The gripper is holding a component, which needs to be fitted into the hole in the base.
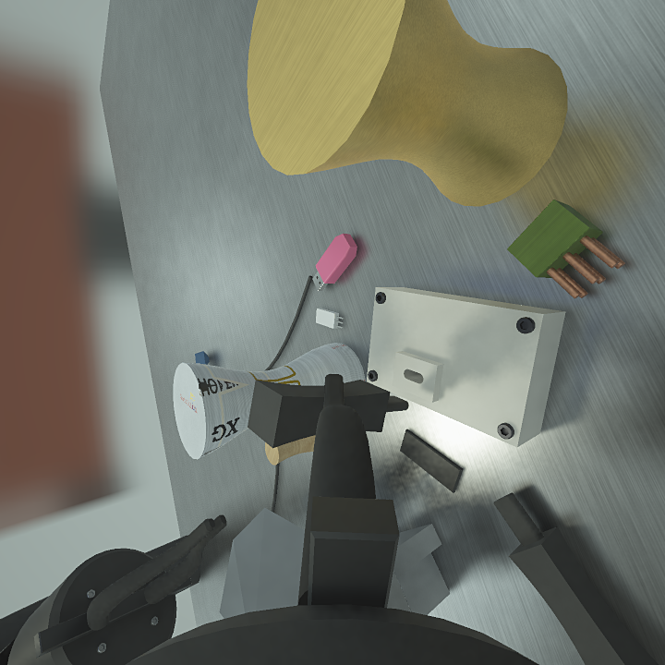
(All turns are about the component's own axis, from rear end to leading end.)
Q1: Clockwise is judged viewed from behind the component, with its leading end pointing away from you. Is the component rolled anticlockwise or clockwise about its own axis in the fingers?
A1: Anticlockwise

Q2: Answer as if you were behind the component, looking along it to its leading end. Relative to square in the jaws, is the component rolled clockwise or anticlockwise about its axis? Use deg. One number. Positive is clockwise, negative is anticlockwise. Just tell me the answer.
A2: -9
